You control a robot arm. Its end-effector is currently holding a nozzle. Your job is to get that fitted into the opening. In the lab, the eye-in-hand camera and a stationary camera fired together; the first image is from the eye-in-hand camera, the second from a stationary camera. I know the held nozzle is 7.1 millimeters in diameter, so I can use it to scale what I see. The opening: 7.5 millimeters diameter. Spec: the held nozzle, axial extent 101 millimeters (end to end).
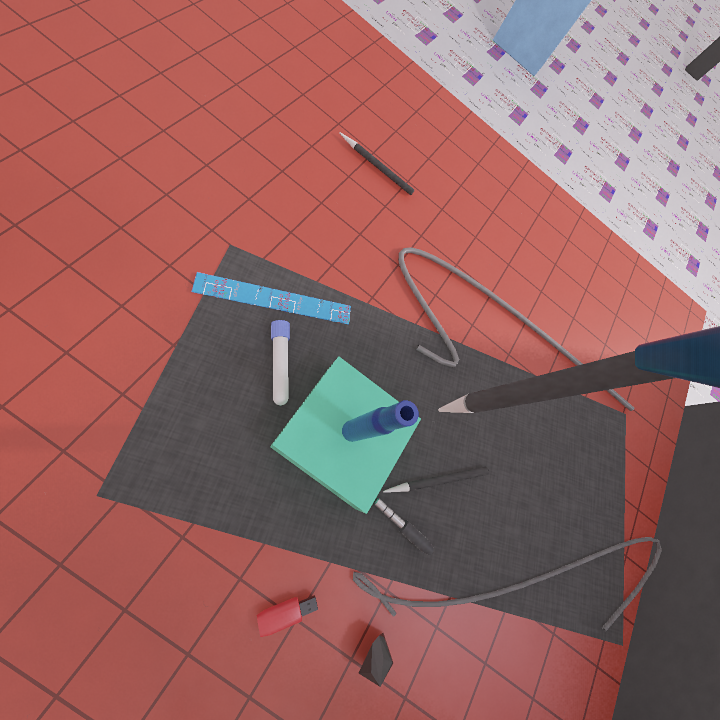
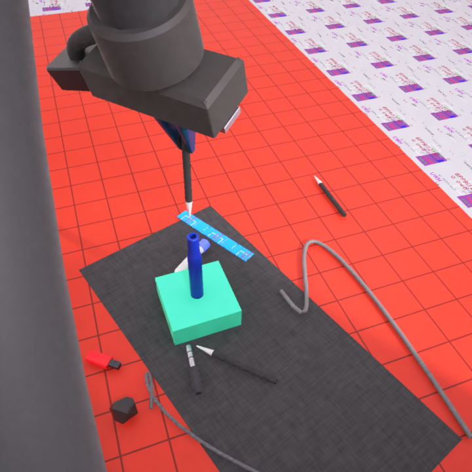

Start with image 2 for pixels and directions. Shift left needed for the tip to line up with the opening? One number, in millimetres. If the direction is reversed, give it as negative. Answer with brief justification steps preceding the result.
Tip at [189, 216], opening at [192, 236]
Gap along the axis ≈ 31.4 mm
Pushed straight in, it lands at [191, 238]
Its miss has a component of 1.6 px left
Scale that way ≈ 0.95 px/mm
Offset = 1.6 / 0.95 = 1.7 mm
=> -1.7

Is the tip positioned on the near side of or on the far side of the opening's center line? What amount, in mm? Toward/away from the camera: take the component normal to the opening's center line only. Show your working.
Image 2: tip at [189, 216], opening at [192, 236]
Image 1: tip at [439, 410], opening at [407, 413]
Let g be the gap along the axis, d the offset away from image 2's camera, and s the offset to the right in image 2
s ≈ -1.7 mm
In image 2 it looks 20.3 mm out along the axis: 0.7 g + 0.71 d = 20.3
In image 1 it looks 2.9 mm across the axis (down is positive): -0.92 d - 0.4 s = 2.9
Solving: g = 31.4 mm, d = -2.4 mm
=> near side, 2.4 mm

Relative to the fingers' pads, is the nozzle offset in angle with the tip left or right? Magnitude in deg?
left, 2°
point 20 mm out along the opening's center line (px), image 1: [425, 407]
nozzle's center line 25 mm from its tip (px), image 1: [478, 401]
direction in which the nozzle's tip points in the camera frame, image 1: [-0.32, 0.25, 0.91]
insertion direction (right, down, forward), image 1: [-0.28, 0.28, 0.92]
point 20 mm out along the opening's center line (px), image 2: [191, 222]
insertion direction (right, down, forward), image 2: [-0.02, 0.70, 0.71]
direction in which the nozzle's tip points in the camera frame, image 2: [-0.03, 0.67, 0.74]
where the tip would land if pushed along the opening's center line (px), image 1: [408, 419]

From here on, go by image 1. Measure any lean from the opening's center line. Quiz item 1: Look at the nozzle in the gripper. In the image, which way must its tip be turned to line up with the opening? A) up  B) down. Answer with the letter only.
B

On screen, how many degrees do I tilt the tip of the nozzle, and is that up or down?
2°, down
